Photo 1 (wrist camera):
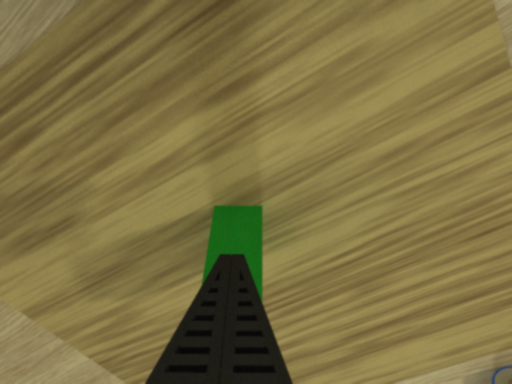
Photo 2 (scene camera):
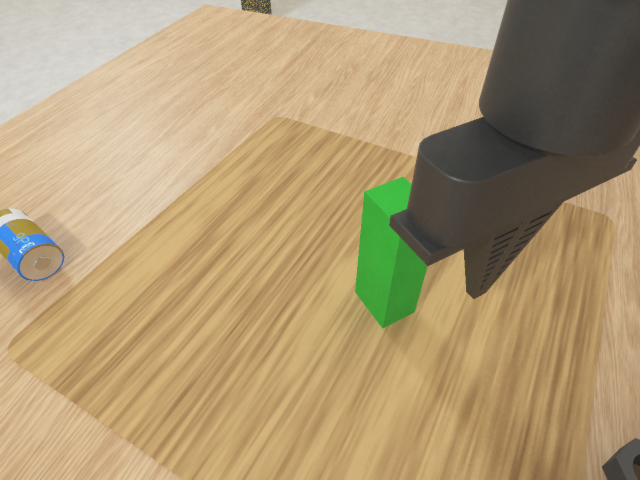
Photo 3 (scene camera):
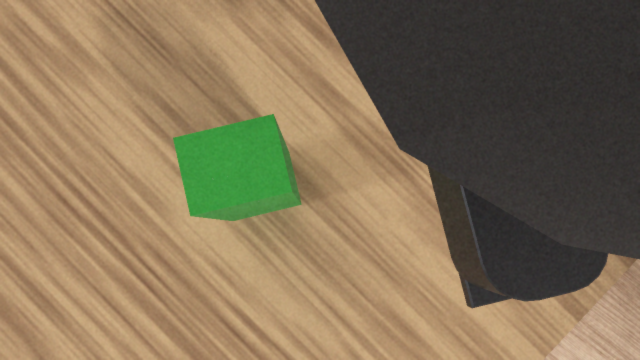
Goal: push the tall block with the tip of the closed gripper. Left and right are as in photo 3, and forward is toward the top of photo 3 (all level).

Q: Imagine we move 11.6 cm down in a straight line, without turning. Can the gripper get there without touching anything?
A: No.
